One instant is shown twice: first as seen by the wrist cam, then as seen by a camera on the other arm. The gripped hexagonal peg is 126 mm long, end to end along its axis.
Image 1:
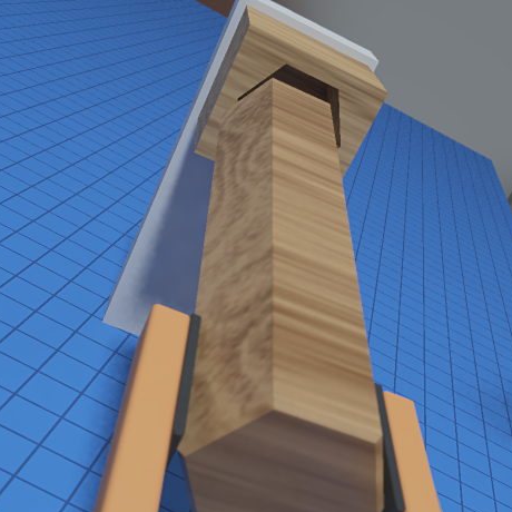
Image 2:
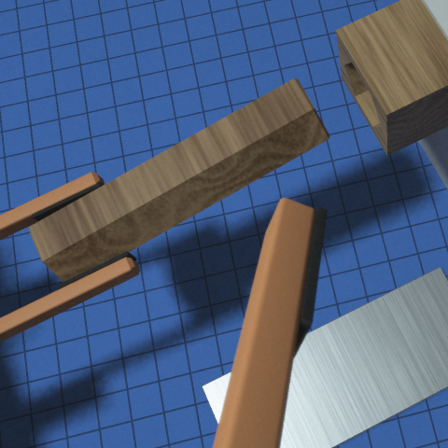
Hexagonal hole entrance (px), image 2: [362, 95]

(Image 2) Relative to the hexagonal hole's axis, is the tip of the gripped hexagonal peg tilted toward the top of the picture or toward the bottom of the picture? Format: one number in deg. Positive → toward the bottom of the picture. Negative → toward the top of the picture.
-4

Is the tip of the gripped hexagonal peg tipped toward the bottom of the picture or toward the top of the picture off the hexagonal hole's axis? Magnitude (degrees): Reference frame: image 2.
4° up
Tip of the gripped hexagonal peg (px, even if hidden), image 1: [278, 137]
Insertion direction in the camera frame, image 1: [-0.06, -0.50, 0.86]
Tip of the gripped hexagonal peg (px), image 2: [313, 107]
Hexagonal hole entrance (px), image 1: [290, 123]
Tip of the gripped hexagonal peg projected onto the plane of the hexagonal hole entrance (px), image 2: [357, 86]
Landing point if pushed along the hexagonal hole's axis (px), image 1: [273, 116]
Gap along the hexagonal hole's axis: 21.0 mm
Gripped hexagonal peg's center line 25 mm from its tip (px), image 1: [278, 178]
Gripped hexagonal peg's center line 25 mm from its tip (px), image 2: [262, 136]
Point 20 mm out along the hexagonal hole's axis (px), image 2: [320, 115]

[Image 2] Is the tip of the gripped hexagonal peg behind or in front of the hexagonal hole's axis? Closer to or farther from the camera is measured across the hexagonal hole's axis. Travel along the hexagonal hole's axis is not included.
Behind

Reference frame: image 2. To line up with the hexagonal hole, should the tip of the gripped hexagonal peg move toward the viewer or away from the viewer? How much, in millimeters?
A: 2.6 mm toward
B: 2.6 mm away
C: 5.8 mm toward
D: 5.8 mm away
A
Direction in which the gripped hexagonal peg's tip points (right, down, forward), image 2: [0.87, -0.50, 0.03]
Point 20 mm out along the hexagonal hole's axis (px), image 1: [295, 142]

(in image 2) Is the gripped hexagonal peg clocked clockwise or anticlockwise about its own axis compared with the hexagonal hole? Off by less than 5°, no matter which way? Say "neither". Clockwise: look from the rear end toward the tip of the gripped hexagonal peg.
neither

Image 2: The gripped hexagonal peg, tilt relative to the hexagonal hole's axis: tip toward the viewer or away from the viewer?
Toward

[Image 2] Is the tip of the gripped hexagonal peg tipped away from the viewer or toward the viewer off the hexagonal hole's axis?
Toward

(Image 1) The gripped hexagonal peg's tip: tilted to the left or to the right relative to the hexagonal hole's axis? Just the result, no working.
Right

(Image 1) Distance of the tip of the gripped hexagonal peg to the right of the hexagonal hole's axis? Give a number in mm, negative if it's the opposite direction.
-4.2
